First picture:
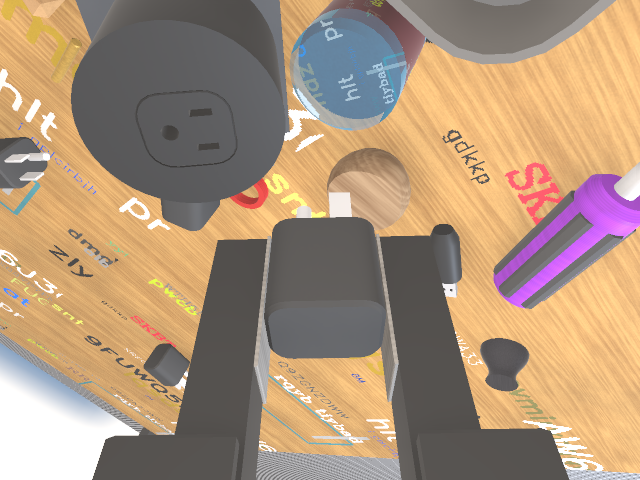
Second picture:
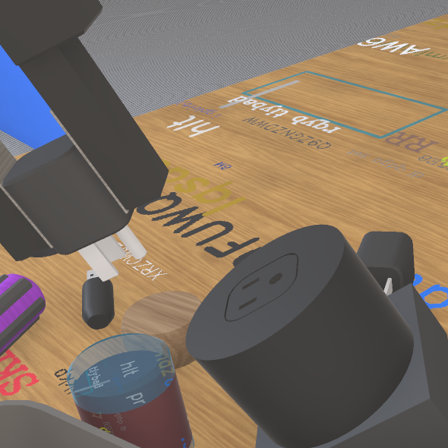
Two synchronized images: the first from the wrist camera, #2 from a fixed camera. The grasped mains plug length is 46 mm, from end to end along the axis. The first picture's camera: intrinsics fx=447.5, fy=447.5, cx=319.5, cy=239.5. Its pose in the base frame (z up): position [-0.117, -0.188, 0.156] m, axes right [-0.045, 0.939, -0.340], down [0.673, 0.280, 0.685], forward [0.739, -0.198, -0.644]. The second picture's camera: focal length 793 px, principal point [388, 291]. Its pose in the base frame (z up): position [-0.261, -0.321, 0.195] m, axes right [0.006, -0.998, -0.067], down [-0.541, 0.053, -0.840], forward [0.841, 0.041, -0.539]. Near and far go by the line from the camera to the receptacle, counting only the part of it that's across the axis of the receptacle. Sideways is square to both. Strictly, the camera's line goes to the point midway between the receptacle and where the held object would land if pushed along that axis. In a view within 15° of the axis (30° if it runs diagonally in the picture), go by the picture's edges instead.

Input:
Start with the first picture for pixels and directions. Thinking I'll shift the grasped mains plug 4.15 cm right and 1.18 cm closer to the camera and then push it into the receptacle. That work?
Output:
Not yet. That move goes the wrong way. Tilt the grasped mains plug's back end 7° right, pivoting on its tip. Move the grasped mains plug 4.15 cm left and 1.18 cm closer to the camera. Then guide it straight in.
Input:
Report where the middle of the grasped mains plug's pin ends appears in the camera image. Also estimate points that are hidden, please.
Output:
[322, 209]
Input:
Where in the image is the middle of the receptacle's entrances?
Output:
[188, 131]
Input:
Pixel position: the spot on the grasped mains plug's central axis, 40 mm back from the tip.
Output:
[324, 313]
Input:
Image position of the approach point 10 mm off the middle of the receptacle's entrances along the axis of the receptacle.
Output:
[185, 149]
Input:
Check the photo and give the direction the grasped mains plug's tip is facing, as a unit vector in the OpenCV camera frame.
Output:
[-0.01, -0.70, 0.72]
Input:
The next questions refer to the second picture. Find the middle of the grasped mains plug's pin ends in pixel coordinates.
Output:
[127, 262]
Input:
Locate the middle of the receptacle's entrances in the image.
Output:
[261, 286]
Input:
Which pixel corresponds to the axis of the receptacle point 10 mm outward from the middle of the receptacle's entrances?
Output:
[244, 265]
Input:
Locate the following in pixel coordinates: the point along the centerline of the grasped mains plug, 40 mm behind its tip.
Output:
[55, 170]
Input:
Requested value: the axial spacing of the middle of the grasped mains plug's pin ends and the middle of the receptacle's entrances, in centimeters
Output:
2.65 cm
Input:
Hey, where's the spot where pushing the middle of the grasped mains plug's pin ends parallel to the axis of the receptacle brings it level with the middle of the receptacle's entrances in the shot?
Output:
[175, 314]
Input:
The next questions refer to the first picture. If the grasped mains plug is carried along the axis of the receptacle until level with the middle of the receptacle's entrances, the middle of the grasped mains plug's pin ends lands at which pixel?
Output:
[313, 159]
